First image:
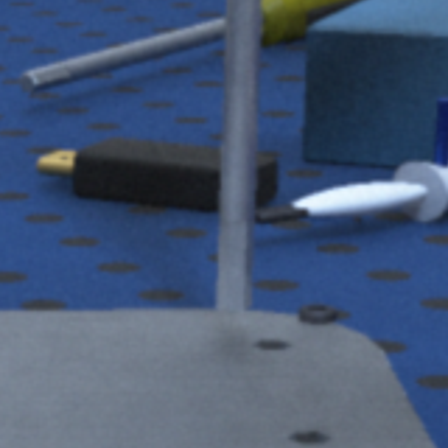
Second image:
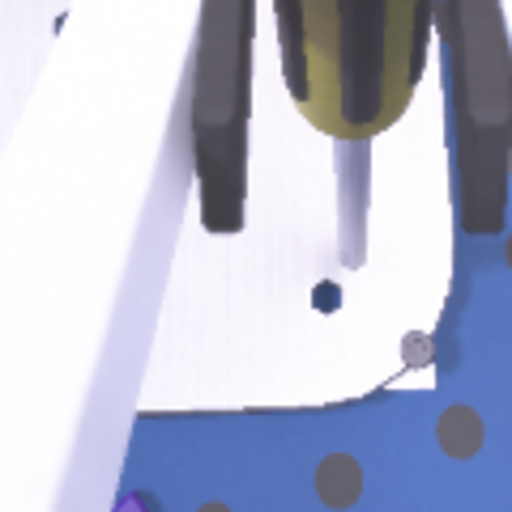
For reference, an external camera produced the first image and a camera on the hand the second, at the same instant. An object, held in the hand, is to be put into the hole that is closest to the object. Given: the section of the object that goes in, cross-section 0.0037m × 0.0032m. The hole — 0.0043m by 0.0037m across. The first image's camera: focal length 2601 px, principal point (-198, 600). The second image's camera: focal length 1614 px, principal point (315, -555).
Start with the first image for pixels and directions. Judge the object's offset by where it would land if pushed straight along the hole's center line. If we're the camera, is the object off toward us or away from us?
away from us

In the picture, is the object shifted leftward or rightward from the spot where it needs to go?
It's shifted leftward.

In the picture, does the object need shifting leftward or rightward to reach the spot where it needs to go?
It needs shifting rightward.
